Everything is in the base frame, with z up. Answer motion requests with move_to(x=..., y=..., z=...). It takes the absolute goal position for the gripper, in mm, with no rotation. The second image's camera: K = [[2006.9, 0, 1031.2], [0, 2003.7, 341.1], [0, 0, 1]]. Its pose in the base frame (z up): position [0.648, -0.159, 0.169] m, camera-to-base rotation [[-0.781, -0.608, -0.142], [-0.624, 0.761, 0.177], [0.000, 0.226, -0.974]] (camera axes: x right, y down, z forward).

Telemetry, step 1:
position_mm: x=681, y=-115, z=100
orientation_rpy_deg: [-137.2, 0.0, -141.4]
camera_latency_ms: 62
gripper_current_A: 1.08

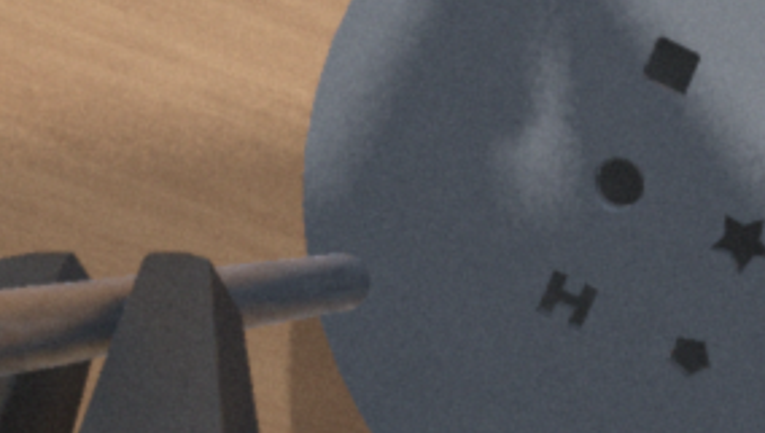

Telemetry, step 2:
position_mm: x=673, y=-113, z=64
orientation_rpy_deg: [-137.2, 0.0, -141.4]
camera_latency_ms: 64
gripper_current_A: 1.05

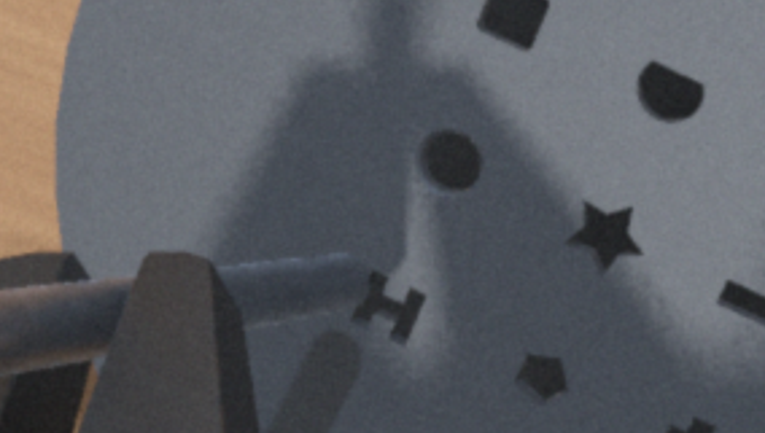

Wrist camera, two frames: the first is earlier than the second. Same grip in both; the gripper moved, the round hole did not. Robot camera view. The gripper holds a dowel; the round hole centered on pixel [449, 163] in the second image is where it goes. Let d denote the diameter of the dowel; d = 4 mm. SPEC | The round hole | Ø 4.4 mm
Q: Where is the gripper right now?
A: x=673, y=-113, z=64

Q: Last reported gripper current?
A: 1.05 A

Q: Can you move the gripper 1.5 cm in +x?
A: move_to(x=688, y=-113, z=64)

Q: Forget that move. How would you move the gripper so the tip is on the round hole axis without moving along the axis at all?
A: move_to(x=673, y=-122, z=64)
